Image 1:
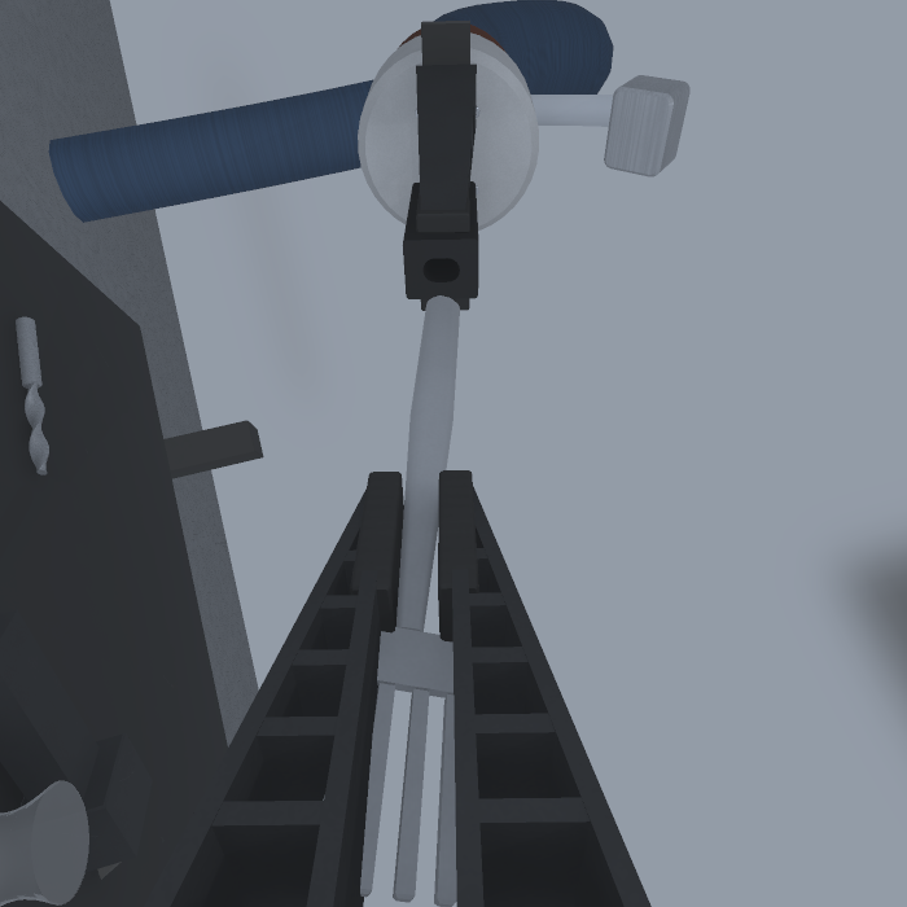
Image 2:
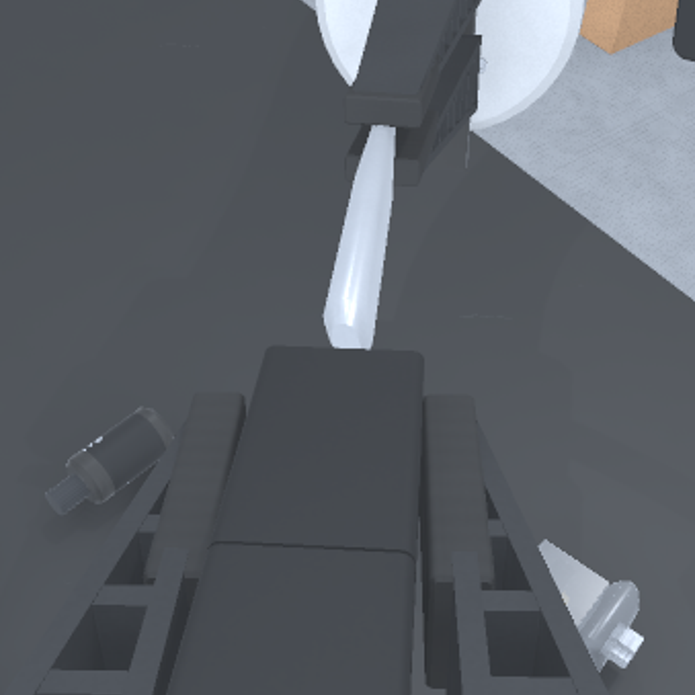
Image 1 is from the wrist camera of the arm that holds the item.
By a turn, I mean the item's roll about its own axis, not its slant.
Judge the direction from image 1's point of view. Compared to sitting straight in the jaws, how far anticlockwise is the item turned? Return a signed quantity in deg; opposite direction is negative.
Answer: -14
